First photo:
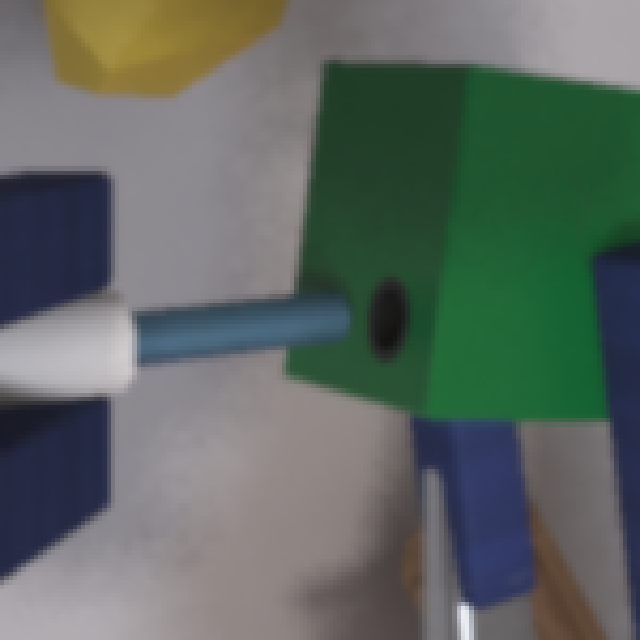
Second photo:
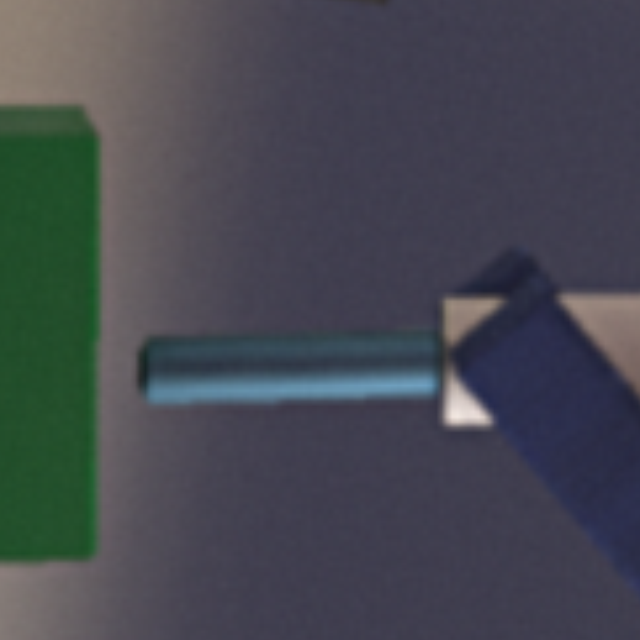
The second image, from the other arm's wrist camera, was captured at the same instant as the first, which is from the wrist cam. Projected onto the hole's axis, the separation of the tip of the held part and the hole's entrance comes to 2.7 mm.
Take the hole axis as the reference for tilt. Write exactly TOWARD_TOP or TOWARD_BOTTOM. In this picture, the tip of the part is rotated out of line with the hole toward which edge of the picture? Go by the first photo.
TOWARD_TOP
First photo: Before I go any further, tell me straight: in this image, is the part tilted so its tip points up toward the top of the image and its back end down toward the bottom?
Yes
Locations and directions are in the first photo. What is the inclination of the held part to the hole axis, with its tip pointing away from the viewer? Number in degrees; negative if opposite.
-3
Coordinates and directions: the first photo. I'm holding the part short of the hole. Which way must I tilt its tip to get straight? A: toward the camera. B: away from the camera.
B
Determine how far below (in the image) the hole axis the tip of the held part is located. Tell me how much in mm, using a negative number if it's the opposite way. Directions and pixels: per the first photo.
0
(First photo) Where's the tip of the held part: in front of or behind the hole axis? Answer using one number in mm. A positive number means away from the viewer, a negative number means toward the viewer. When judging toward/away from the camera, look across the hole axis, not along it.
2
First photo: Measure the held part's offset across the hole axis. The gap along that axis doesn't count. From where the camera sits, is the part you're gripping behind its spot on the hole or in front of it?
Behind
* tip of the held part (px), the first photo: (344, 314)
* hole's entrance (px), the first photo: (388, 319)
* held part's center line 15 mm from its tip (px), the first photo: (157, 336)
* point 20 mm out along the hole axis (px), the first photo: (142, 306)
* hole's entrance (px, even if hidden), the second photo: (93, 406)
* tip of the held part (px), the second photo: (140, 370)
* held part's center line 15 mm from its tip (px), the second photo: (396, 362)
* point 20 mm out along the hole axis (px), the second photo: (430, 397)
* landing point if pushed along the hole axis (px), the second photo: (94, 371)
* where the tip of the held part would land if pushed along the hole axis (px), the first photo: (375, 316)
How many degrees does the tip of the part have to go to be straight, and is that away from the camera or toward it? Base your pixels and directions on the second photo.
9°, toward the camera
